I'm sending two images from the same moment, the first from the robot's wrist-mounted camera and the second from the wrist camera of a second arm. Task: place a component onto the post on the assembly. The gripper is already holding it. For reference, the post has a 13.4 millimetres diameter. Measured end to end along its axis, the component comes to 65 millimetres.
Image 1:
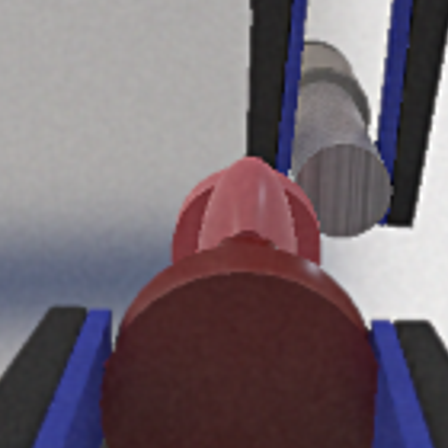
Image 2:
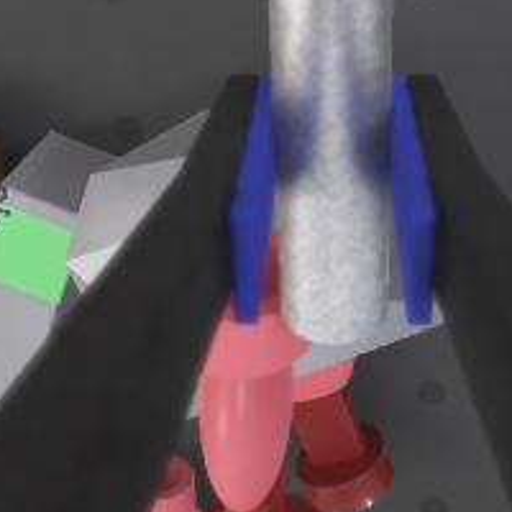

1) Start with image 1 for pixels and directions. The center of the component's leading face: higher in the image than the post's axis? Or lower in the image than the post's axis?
lower
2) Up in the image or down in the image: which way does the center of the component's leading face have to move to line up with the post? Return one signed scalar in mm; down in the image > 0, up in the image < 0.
-6.2
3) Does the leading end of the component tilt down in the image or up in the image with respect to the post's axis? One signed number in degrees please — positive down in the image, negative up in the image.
0
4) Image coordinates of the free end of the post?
[342, 191]
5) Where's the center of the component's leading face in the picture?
[247, 235]
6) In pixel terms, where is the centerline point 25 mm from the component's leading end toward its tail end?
[245, 285]
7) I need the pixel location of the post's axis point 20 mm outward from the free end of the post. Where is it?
[353, 225]
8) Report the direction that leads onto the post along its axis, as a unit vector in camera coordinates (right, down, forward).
[0.00, -0.28, 0.96]
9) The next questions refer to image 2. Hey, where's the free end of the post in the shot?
[334, 307]
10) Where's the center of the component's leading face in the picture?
[240, 271]
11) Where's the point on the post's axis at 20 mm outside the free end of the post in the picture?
[336, 425]
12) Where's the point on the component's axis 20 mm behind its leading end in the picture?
[247, 385]
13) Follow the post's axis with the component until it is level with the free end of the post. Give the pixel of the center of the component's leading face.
[240, 270]
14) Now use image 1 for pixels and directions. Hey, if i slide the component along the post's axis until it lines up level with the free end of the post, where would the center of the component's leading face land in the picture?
[247, 235]
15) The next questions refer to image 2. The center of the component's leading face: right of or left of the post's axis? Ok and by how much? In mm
left, 12.0 mm
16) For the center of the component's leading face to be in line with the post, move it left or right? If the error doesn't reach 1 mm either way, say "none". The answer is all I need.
right
